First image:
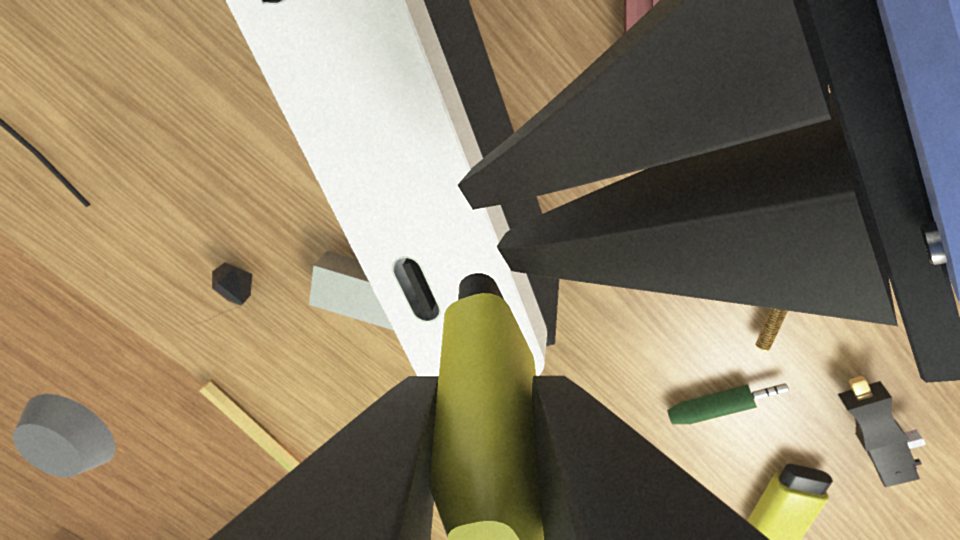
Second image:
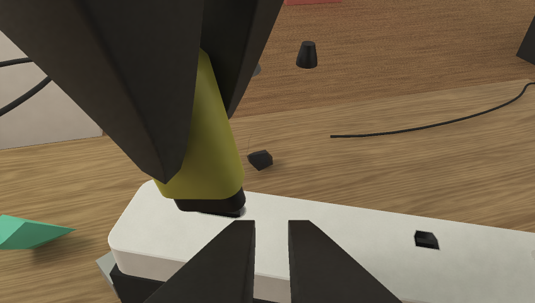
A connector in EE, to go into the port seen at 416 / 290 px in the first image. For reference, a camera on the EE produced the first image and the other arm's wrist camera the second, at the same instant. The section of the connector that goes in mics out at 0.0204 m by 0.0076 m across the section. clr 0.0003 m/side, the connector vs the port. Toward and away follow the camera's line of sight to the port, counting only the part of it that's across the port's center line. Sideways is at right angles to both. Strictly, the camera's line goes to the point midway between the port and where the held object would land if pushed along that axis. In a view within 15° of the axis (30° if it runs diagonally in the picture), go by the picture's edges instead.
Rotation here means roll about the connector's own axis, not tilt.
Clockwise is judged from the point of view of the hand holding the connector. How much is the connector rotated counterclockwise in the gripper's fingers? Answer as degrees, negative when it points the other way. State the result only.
21
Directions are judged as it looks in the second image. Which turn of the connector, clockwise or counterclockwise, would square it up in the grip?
clockwise
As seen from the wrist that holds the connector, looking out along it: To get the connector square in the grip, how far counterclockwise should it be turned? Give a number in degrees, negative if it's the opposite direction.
-21
